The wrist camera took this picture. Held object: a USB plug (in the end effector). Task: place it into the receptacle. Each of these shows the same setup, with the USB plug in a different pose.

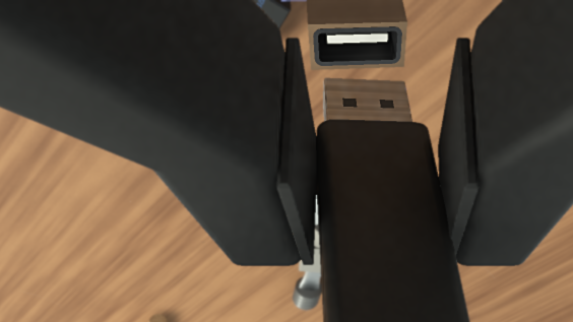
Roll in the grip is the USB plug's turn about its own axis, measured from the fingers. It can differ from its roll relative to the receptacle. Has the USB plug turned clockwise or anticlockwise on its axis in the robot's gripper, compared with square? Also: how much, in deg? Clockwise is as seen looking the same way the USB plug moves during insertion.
Clockwise, 6.7°
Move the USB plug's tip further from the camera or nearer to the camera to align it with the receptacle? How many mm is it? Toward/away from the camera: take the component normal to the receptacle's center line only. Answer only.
Nearer, 0.1 mm
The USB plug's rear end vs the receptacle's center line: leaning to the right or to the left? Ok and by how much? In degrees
0.0°
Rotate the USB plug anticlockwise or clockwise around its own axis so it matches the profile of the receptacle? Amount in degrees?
Anticlockwise, 5.1°

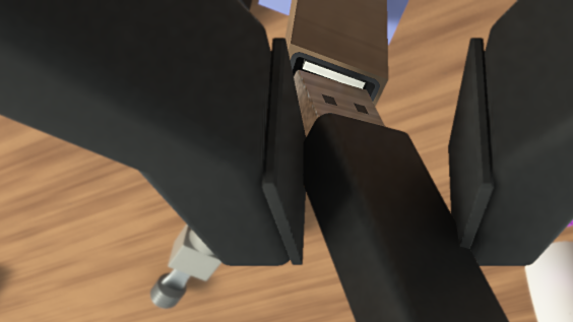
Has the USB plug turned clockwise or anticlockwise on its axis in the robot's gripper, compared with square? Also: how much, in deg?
Clockwise, 31.6°
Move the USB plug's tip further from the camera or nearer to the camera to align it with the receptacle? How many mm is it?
Further, 1.4 mm
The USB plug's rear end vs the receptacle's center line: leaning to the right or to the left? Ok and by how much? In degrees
Right, 19.8°
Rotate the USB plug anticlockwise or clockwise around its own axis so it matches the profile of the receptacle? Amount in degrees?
Anticlockwise, 8.4°

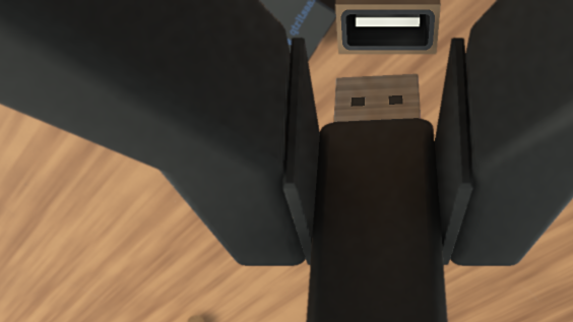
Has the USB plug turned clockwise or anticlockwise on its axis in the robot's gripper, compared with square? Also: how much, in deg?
Anticlockwise, 3.4°
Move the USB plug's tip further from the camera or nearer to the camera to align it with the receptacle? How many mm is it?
Nearer, 3.8 mm
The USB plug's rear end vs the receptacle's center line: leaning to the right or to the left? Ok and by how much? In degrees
0.0°
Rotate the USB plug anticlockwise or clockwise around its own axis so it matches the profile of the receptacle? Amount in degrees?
Clockwise, 3.4°

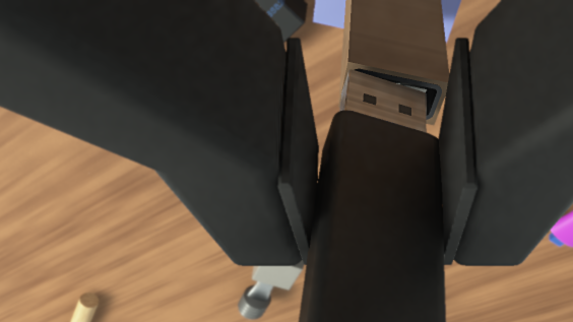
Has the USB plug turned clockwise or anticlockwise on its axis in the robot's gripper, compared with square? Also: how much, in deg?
Clockwise, 18.2°
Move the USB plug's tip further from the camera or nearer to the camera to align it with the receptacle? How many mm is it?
Further, 0.8 mm
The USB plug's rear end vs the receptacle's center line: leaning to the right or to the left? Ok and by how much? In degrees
Left, 2.1°
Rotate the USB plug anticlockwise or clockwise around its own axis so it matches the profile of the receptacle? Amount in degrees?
Anticlockwise, 5.1°

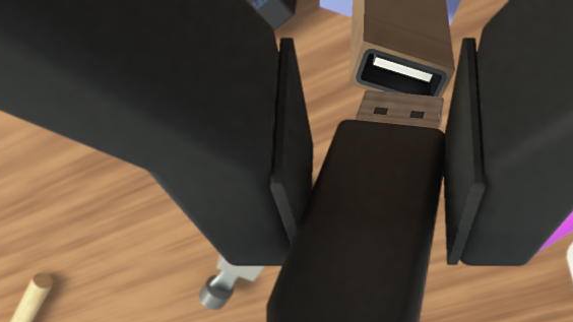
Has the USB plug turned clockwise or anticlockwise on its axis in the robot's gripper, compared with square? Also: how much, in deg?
Clockwise, 0.5°
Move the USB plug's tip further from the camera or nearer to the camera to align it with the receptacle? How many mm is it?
Further, 0.2 mm
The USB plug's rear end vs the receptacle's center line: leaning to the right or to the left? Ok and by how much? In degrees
Left, 9.5°
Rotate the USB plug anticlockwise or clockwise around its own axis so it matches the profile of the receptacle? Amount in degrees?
Clockwise, 19.0°

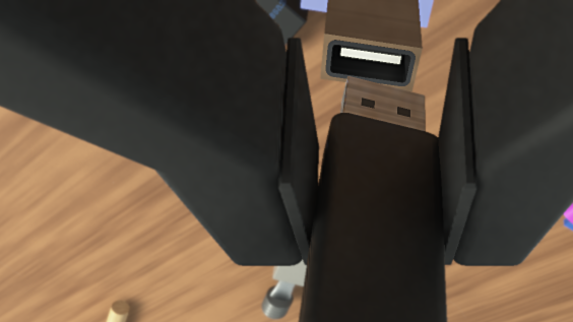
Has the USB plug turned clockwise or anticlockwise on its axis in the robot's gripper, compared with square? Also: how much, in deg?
Clockwise, 14.4°
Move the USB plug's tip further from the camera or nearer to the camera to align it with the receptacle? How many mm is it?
Further, 0.2 mm
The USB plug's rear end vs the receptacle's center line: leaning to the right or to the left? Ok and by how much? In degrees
Left, 2.2°
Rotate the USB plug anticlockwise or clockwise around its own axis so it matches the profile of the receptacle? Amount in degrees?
Anticlockwise, 5.3°

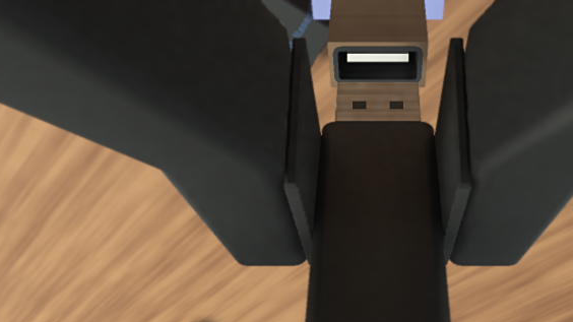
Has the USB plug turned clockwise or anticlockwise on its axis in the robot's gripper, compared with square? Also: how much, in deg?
0.0°
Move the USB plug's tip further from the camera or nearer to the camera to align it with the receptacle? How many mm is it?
0.0 mm
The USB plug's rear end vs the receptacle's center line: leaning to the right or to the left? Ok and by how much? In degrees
0.0°
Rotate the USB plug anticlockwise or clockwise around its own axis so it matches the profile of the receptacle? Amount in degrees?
0.0°

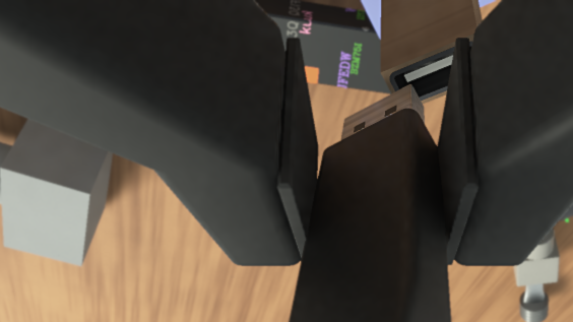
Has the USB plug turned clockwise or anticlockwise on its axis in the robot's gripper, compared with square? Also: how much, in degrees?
Anticlockwise, 29.9°
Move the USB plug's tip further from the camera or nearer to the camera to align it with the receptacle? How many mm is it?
Nearer, 3.6 mm
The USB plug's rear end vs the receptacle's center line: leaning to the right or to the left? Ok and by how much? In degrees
Left, 1.2°
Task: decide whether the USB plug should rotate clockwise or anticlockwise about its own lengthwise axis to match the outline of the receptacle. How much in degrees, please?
Clockwise, 5.0°
